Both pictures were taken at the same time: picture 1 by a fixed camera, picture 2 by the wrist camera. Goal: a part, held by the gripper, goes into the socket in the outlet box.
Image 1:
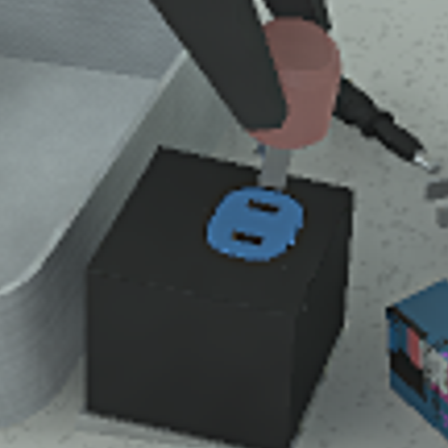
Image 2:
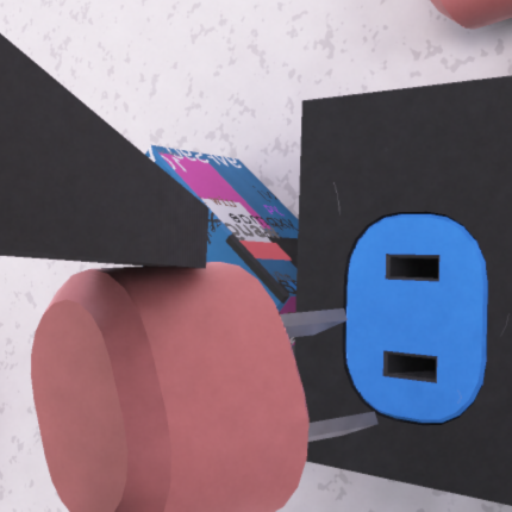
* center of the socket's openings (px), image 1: (255, 222)
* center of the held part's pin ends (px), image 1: (269, 170)
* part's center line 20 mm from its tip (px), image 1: (283, 105)
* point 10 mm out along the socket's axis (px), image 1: (256, 191)
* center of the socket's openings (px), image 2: (410, 316)
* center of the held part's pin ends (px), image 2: (345, 371)
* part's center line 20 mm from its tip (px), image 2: (217, 389)
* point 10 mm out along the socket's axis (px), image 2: (362, 317)
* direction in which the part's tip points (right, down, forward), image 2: [0.83, -0.01, 0.56]
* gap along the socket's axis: 0.0117 m
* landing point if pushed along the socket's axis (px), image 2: (402, 368)
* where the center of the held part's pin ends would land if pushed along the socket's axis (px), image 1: (267, 207)
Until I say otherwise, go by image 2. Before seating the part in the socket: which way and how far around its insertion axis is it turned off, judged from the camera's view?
counterclockwise 21°
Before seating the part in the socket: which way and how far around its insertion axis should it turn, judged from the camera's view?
clockwise 21°
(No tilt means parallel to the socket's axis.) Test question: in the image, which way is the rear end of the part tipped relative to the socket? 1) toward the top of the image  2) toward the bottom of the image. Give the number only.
2
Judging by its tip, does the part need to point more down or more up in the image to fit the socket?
down
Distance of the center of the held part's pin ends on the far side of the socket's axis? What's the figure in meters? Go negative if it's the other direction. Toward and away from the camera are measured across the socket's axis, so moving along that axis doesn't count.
0.0018
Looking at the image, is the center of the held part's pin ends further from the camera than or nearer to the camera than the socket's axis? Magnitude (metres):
0.0018 m further
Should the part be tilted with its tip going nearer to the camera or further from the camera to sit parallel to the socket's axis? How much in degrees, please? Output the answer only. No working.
7° further
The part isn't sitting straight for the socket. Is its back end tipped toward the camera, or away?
Away
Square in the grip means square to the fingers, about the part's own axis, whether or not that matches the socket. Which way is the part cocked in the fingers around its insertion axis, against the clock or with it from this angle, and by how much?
Against the clock, 21°
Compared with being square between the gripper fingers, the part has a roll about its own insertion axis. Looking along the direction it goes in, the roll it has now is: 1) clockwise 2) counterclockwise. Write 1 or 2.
2
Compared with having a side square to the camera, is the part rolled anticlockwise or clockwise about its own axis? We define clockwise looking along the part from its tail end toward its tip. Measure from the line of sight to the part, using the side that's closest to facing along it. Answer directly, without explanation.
anticlockwise
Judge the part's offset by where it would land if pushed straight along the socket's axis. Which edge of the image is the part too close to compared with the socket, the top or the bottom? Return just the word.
bottom
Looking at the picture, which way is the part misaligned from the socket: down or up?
Down
